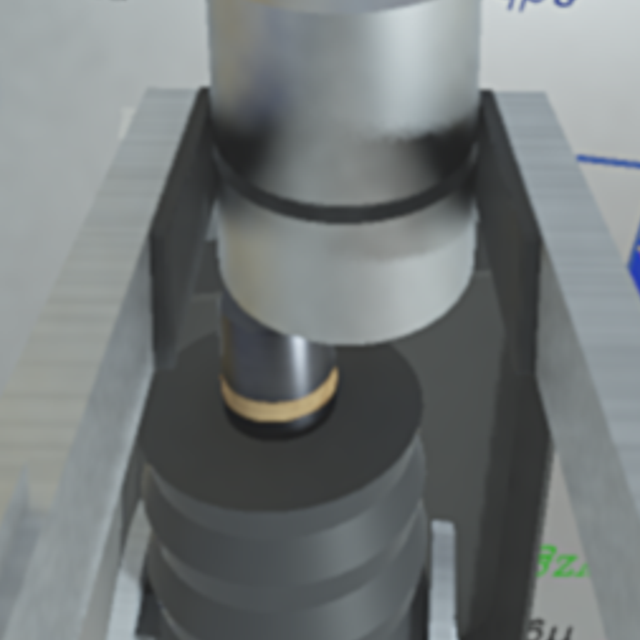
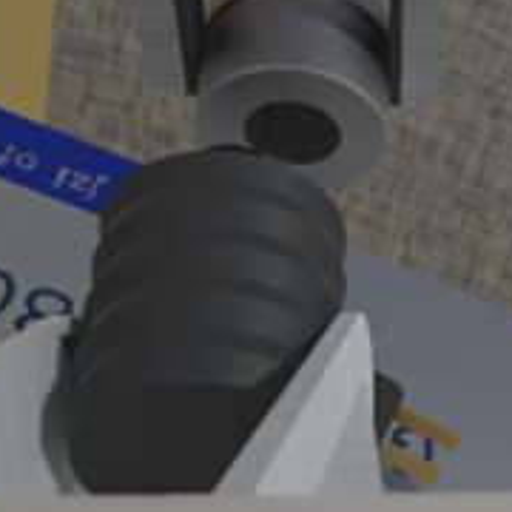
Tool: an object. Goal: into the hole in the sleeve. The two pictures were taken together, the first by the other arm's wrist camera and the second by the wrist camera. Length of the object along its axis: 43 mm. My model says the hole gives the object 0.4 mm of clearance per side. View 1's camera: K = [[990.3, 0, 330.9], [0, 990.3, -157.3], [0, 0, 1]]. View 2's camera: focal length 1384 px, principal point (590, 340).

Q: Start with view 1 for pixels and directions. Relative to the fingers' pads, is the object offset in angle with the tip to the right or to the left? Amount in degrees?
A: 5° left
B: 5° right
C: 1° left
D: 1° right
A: A

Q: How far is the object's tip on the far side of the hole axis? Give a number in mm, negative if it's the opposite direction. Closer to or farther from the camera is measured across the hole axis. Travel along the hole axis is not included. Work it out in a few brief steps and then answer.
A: View 1: tip at (274, 296), hole at (346, 250)
View 2: tip at (231, 177), hole at (292, 134)
Let g be the gap along the axis, d the offset away from view 1's camera, and s the offset to the right in view 1
s ≈ -6.9 mm
In view 1 it looks 4.2 mm out along the axis: 0.77 g - 0.63 d - 0.03 s = 4.2
In view 2 it looks 6.0 mm out along the axis: 0.76 g + 0.65 d - 0.04 s = 6.0
Solving: g = 6.3 mm, d = 1.4 mm
So: 1.4

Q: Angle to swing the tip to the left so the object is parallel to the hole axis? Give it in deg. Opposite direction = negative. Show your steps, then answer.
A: Tip at (274, 296)
30 mm back along its center line: (290, 570)
If it were straight, that would be at (282, 529)
The difference has a component of 7.8 px to the right
At about 9.66 px/mm, that's 7.8 / 9.66 = 0.8 mm
Its tail end leans asin(0.8 / 30) = 2° that way, so its tip points to the left
So: -2

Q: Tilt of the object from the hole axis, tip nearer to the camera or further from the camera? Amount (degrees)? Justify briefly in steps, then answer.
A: Tip at (274, 296)
30 mm back along its center line: (290, 570)
If it were straight, that would be at (282, 529)
The difference has a component of 44.9 px nearer to the camera
At about 9.39 px/mm, that's 44.9 / 9.39 = 4.8 mm
Its tail end leans asin(4.8 / 30) = 9° that way, so its tip points further from the camera
So: 9° further
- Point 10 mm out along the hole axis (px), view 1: (346, 336)
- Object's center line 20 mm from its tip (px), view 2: (219, 296)
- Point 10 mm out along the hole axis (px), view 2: (287, 197)
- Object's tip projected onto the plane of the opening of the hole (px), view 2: (235, 137)
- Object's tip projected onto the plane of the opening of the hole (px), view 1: (272, 242)

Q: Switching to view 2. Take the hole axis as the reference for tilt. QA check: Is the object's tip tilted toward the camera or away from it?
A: The tip is tilted 9° away from the camera.
